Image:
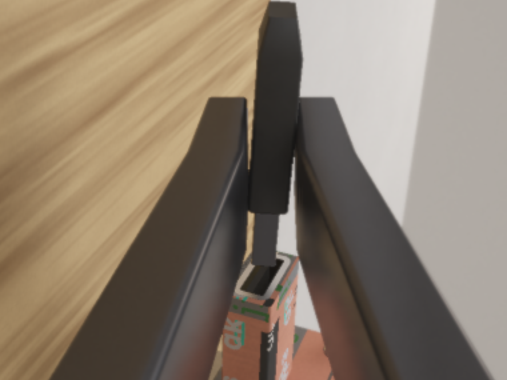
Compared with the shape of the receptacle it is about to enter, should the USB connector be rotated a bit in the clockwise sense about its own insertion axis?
Yes

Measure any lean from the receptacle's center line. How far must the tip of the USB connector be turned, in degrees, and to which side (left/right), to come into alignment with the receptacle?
1.7 degrees, right
